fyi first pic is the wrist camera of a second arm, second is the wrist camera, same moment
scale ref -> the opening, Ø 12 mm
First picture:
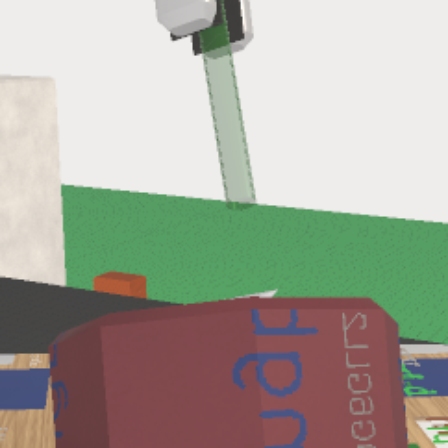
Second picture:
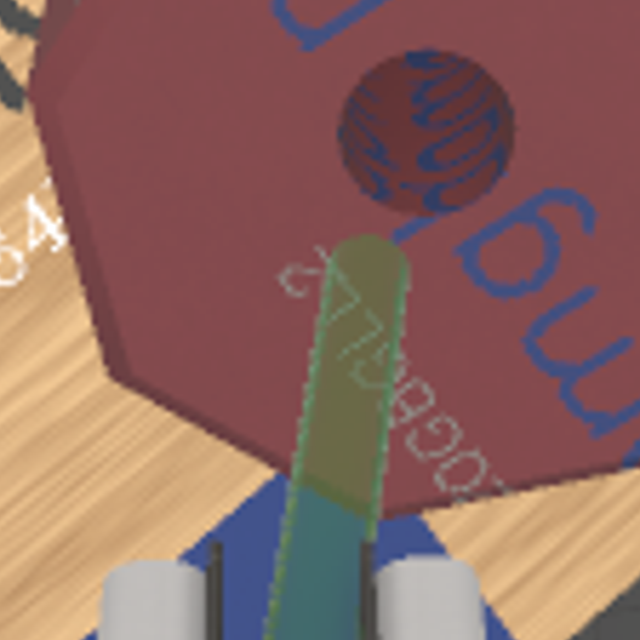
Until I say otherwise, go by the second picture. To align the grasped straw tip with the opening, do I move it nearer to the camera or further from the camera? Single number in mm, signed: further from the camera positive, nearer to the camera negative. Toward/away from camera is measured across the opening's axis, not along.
-0.5
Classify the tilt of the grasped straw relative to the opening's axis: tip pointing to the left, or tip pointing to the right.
Right
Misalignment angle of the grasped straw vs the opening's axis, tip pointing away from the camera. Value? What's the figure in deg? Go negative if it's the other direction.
-7
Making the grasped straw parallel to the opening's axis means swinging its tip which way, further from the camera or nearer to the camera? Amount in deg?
7° further
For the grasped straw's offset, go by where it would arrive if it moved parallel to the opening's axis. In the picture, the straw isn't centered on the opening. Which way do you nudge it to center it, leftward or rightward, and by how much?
Rightward, 4.6 mm
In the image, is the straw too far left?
Yes
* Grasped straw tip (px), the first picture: (241, 203)
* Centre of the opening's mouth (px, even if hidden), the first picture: (244, 321)
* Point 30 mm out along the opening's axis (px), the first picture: (229, 138)
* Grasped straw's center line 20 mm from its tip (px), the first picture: (223, 95)
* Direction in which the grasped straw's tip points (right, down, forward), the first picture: [0.15, 0.97, -0.17]
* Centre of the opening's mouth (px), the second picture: (427, 134)
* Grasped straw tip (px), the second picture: (368, 270)
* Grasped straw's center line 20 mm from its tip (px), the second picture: (340, 459)
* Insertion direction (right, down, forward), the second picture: [-0.03, -0.45, 0.89]
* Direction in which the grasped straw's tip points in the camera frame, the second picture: [0.08, -0.56, 0.82]
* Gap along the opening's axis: 20.3 mm
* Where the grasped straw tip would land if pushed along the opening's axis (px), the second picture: (359, 148)
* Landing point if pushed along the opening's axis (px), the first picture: (251, 323)
